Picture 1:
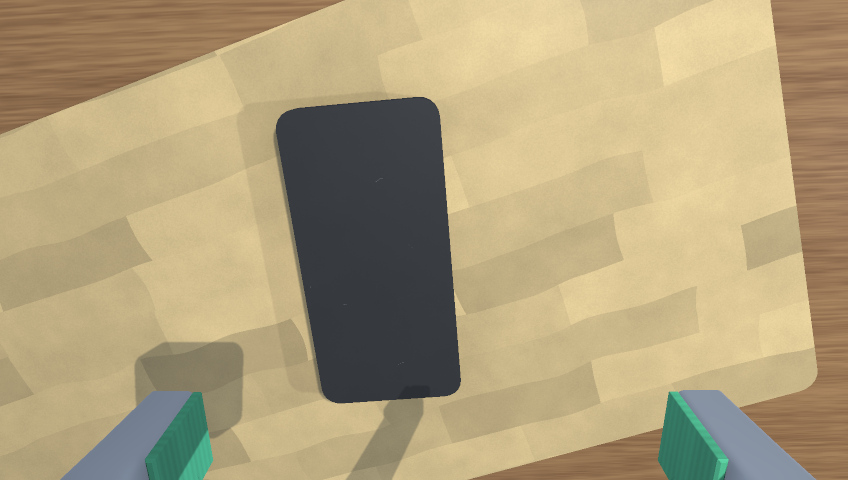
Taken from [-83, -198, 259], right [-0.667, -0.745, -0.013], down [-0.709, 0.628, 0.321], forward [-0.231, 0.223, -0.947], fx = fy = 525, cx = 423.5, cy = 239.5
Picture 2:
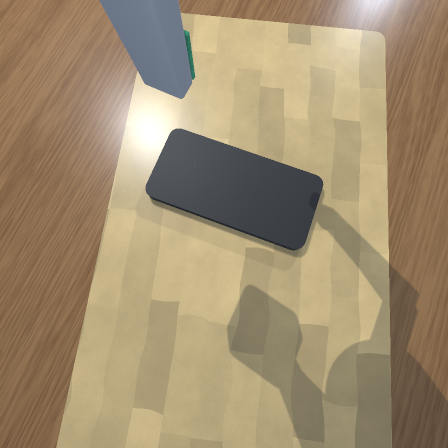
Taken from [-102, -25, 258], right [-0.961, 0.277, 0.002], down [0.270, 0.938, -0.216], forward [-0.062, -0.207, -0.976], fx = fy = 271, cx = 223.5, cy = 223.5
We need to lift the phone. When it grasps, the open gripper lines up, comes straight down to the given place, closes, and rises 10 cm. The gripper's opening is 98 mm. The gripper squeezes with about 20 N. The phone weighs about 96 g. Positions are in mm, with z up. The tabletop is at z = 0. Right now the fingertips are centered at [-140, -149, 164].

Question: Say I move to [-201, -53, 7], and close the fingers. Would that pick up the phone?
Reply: No

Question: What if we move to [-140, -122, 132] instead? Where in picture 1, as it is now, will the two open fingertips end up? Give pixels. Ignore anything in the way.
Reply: [192, 403] and [535, 403]

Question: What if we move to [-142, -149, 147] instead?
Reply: [243, 386] and [639, 386]

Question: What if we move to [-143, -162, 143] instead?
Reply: [285, 351] and [678, 350]

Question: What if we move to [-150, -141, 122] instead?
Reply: [273, 369] and [599, 369]

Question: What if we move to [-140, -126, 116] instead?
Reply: [222, 366] and [535, 365]

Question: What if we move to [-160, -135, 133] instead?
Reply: [272, 426] and [614, 426]

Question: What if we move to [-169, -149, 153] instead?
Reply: [316, 471] and [711, 472]
